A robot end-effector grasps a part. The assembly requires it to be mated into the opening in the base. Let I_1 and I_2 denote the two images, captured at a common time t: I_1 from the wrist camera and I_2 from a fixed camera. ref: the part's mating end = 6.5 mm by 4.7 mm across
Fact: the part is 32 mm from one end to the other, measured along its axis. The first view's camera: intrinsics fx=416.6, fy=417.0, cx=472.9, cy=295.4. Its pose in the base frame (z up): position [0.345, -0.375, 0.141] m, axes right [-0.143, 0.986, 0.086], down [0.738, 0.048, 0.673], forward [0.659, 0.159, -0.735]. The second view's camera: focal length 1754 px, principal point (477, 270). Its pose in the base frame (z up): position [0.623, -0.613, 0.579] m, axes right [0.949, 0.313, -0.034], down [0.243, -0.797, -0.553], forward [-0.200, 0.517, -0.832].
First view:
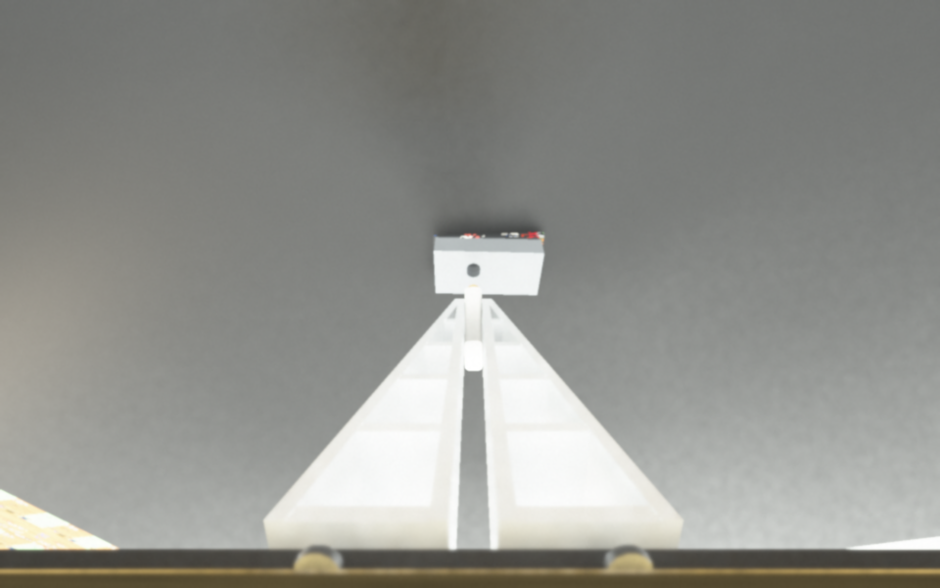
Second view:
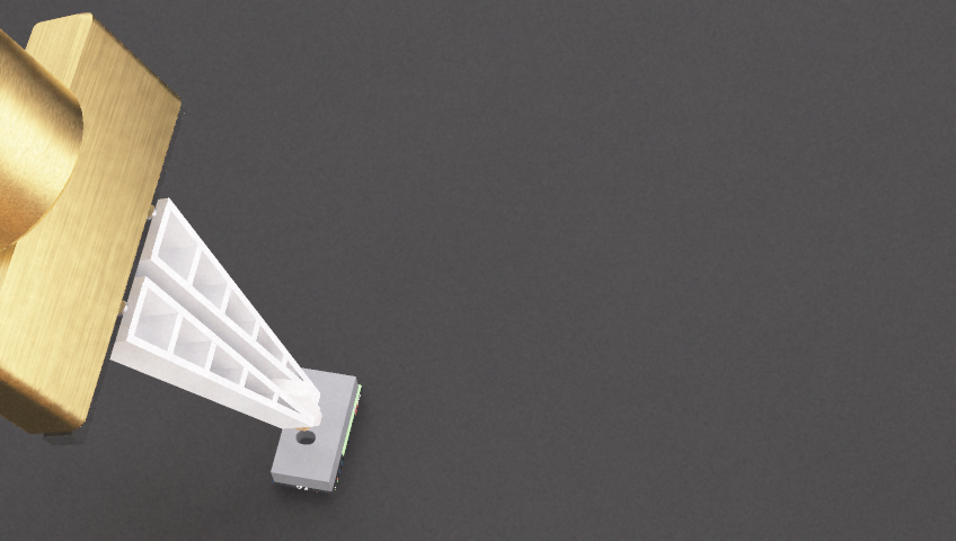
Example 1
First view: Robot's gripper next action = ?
Turn the part 3 degrees clockwise, as seen from its rear end. Then slide it straight in.
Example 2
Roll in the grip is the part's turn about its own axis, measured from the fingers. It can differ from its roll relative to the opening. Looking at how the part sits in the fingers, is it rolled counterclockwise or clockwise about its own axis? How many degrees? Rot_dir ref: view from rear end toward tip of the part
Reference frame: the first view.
Counterclockwise, 1 degree
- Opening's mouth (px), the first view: (473, 270)
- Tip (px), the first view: (473, 290)
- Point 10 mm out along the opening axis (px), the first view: (473, 286)
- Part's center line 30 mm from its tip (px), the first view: (473, 350)
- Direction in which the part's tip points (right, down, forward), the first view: [0.00, -0.67, 0.74]
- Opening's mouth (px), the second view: (305, 437)
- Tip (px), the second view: (302, 424)
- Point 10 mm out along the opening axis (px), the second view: (302, 426)
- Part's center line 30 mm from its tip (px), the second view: (290, 389)
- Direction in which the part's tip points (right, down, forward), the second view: [0.05, 0.48, 0.87]
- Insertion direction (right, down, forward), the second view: [0.05, 0.48, 0.87]
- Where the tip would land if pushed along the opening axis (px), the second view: (306, 437)
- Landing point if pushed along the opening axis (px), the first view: (473, 271)
